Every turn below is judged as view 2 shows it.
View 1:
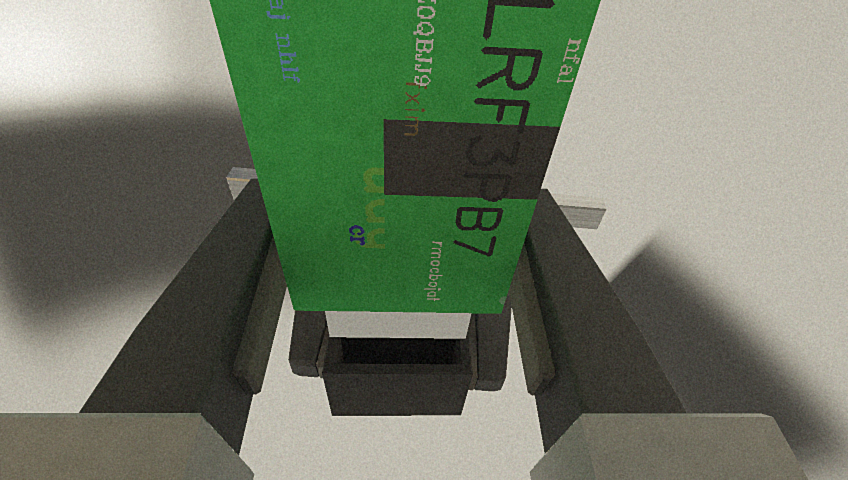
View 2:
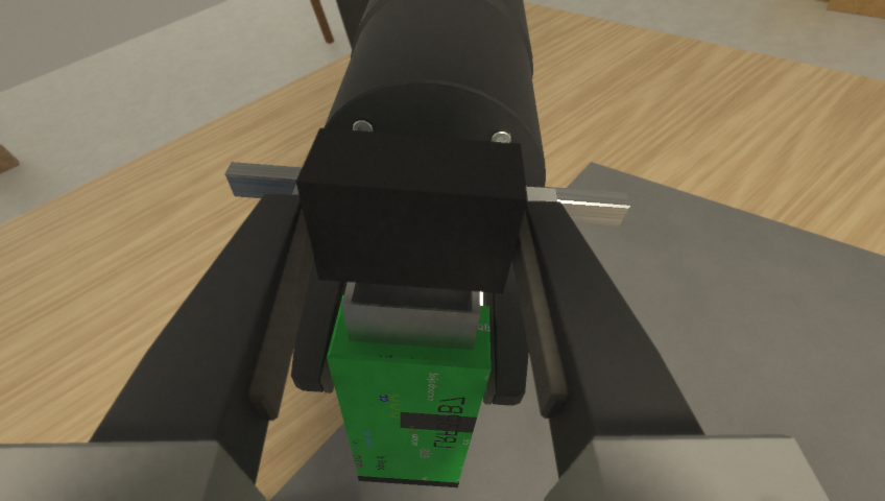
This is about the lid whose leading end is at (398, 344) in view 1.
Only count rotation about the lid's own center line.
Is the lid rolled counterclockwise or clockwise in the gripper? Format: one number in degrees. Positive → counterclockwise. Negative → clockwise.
-5
